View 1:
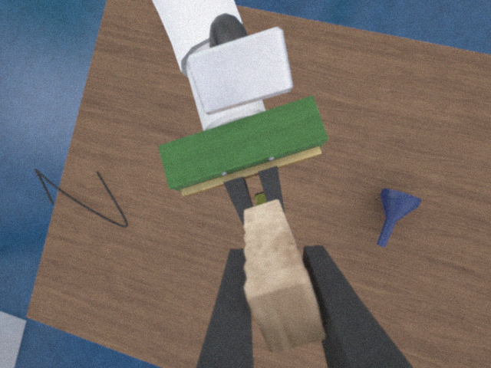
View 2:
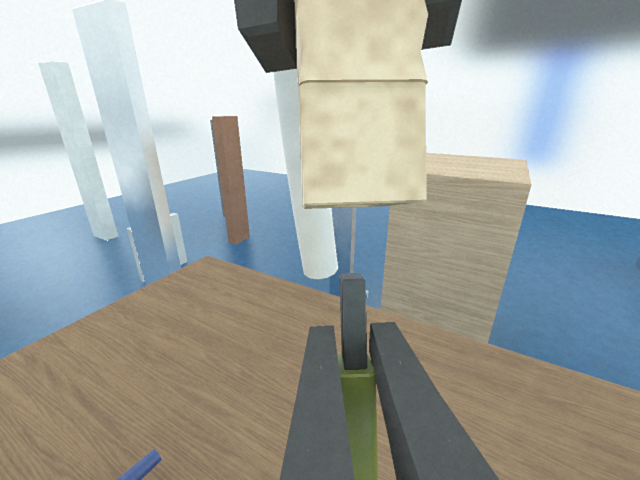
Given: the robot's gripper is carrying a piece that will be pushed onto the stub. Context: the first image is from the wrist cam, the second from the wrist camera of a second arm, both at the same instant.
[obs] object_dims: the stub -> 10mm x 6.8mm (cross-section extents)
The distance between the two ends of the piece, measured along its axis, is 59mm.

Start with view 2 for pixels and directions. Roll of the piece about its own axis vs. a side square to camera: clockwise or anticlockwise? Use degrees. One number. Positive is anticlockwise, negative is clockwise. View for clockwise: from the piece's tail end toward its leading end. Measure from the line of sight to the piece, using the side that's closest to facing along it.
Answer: 10
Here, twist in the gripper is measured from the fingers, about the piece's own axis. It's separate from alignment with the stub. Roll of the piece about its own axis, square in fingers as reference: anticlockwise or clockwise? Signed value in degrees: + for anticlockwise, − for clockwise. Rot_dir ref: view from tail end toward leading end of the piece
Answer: 17
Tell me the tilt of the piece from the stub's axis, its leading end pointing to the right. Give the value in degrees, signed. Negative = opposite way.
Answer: 0
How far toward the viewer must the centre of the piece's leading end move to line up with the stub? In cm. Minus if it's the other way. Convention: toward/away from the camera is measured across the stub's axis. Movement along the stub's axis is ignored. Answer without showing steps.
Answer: -3.4
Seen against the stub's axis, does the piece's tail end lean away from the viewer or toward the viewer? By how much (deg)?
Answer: 0°
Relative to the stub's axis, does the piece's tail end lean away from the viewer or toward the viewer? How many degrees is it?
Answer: 0°
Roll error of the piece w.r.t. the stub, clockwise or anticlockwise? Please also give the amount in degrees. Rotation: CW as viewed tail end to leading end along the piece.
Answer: 4° anticlockwise
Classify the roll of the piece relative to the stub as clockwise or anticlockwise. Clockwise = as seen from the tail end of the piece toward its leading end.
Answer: anticlockwise
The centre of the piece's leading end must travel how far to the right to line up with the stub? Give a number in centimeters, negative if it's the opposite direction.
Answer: -0.1
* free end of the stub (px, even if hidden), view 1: (273, 255)
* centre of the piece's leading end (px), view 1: (267, 222)
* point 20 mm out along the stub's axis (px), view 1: (277, 277)
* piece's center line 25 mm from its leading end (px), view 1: (273, 250)
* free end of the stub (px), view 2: (351, 275)
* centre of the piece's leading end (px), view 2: (354, 205)
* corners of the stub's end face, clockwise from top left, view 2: (340, 273), (359, 272), (363, 278), (342, 279)
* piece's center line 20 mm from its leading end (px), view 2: (351, 92)
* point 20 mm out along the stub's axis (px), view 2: (349, 208)
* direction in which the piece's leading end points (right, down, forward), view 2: [0.03, 1.00, 0.08]
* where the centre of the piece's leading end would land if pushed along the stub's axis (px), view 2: (357, 311)
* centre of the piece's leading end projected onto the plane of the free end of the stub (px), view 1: (263, 207)
